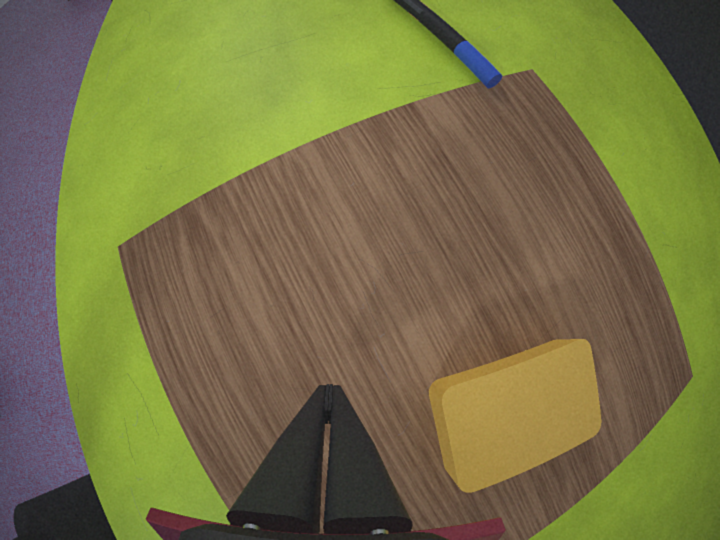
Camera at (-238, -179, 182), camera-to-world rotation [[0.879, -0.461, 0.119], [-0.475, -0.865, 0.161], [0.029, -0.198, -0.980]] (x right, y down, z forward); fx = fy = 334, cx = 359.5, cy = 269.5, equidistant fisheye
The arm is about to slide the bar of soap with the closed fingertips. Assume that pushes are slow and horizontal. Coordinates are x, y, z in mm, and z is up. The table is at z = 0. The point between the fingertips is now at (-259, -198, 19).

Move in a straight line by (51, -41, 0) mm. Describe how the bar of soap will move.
It slides along with almost no turn.

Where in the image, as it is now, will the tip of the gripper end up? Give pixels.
(459, 409)

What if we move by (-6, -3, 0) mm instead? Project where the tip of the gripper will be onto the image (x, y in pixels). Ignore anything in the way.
(322, 401)

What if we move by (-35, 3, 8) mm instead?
(261, 418)
